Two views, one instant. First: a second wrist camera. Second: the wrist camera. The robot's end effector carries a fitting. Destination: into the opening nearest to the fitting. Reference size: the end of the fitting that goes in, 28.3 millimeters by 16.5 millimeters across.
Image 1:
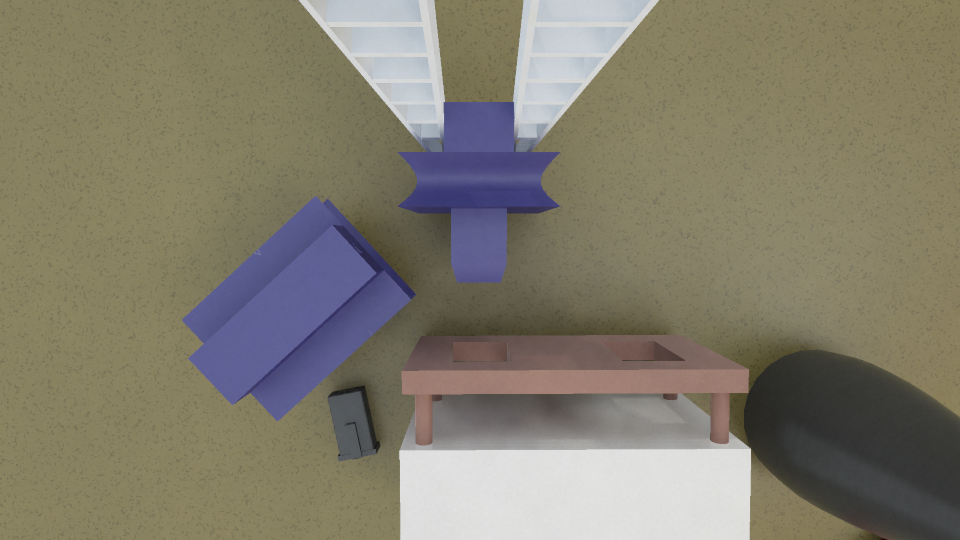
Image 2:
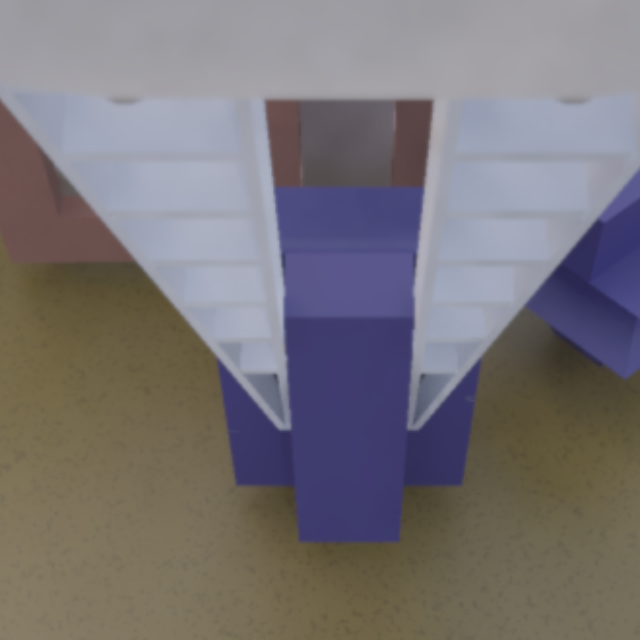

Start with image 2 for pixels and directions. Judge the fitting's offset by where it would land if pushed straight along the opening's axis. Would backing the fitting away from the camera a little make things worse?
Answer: Yes
